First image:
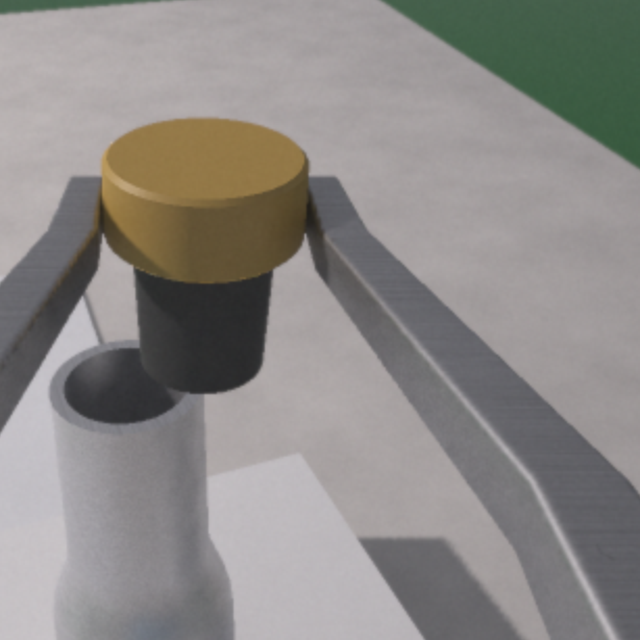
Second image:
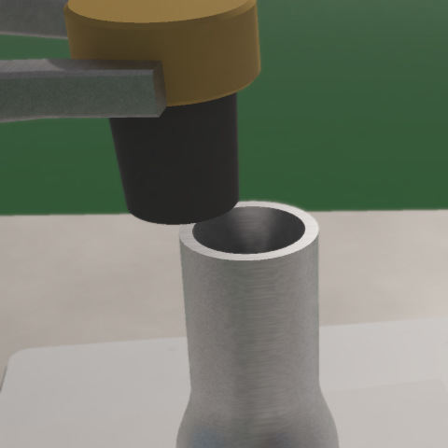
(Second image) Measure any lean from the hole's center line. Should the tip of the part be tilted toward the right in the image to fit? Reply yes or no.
no
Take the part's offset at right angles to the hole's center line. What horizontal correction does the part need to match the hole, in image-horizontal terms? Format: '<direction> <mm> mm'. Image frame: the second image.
right 14.7 mm
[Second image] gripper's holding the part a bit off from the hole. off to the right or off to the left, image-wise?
to the left
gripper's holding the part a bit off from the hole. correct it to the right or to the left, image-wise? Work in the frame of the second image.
to the right
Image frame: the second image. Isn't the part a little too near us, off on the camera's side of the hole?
Yes
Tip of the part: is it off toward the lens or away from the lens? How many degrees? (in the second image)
Away from the lens, 2°
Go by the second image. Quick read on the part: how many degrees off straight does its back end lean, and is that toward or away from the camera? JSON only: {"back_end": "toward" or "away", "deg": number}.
{"back_end": "toward", "deg": 2}
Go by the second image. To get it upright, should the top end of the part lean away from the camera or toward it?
away
